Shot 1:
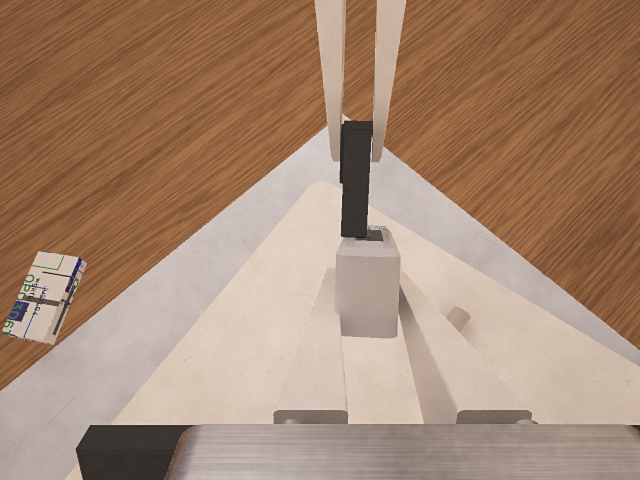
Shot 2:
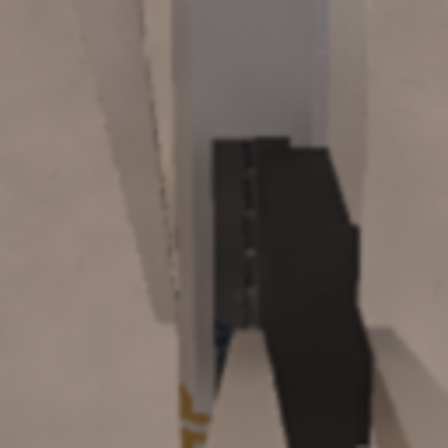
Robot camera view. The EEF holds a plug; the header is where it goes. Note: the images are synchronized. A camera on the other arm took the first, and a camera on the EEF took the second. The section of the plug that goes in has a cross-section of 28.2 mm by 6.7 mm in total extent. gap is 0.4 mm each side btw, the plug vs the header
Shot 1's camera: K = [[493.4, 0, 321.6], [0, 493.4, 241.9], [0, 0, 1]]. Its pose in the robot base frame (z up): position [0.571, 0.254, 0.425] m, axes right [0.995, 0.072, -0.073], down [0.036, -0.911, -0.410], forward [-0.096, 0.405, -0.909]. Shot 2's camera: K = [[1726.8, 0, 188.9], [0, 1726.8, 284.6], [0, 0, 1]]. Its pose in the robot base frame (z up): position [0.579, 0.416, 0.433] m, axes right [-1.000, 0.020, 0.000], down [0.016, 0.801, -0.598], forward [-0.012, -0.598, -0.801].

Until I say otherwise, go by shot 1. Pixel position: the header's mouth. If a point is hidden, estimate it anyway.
(369, 234)

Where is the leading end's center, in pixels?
(355, 229)

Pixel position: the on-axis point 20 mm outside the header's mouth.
(371, 163)

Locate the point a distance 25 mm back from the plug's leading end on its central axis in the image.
(359, 140)

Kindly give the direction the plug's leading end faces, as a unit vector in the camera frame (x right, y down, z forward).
[-0.03, 0.98, 0.17]

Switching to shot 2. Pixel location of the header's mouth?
(251, 278)

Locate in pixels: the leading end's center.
(292, 285)

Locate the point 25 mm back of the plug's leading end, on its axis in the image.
(310, 383)

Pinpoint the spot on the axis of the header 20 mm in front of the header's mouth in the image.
(262, 362)

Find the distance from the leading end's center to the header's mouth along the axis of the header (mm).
1.2 mm

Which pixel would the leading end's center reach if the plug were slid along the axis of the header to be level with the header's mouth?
(291, 281)

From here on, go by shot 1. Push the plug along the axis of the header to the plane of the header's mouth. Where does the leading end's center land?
(355, 234)

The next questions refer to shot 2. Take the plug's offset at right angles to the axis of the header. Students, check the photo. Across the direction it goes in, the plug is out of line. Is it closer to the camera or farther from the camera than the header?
Farther

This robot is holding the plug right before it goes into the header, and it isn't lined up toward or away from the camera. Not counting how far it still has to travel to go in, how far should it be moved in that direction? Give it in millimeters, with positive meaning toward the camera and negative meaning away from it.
+1.0 mm

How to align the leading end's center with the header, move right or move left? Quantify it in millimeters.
left, 3.9 mm

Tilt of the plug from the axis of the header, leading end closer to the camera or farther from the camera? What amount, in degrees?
farther, 3 degrees

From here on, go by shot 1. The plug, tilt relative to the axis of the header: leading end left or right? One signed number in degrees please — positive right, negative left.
-1
